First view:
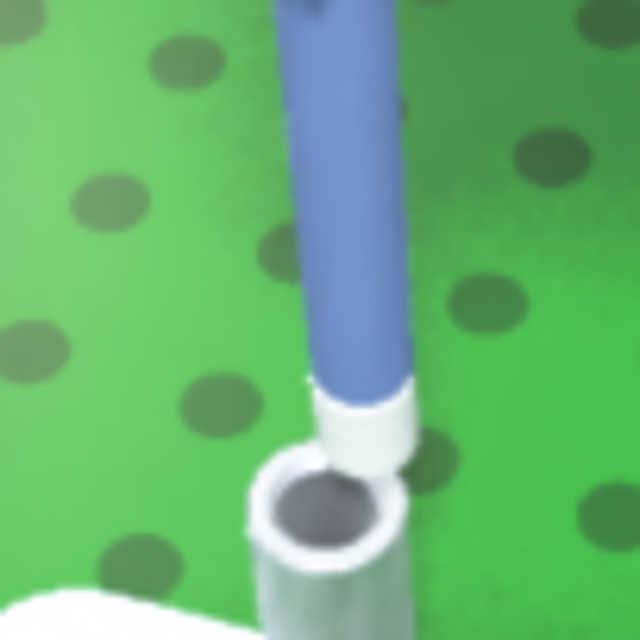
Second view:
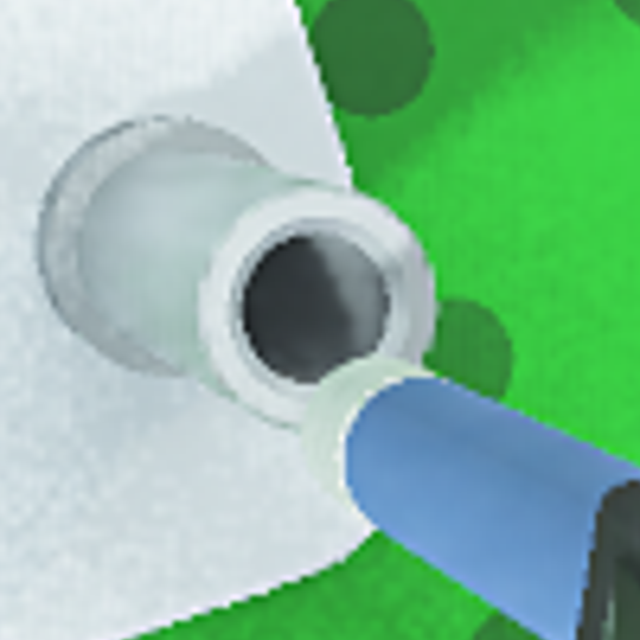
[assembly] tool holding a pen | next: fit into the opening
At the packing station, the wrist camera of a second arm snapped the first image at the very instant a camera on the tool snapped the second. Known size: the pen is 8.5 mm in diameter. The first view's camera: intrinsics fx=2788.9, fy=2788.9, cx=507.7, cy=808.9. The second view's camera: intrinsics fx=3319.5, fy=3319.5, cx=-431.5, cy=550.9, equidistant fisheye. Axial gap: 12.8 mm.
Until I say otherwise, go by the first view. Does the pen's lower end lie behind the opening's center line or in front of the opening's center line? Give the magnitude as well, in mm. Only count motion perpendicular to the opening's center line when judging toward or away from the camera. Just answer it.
in front, 3 mm
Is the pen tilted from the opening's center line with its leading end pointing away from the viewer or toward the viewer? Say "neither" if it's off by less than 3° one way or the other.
neither
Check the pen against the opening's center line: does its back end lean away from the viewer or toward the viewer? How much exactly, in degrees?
0°
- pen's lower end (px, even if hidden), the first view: (368, 443)
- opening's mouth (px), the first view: (326, 502)
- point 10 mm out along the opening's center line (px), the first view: (319, 434)
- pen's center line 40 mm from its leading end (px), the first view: (342, 112)
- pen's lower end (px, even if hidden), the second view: (372, 431)
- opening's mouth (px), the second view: (319, 310)
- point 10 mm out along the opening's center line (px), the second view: (360, 327)
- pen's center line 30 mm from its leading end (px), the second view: (529, 518)
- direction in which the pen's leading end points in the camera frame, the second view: [-0.01, -0.17, 0.99]
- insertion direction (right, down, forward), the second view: [-0.01, -0.17, 0.99]
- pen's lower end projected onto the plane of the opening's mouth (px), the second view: (319, 402)
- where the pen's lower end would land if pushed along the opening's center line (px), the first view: (374, 530)
